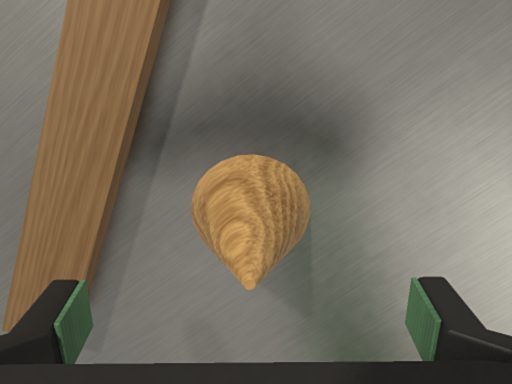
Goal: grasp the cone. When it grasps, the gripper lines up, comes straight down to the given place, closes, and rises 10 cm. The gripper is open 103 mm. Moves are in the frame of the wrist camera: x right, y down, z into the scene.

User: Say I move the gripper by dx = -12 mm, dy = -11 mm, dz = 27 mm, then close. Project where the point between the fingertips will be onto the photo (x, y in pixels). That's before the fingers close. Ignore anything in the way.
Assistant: (218, 255)

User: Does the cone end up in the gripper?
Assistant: Yes.
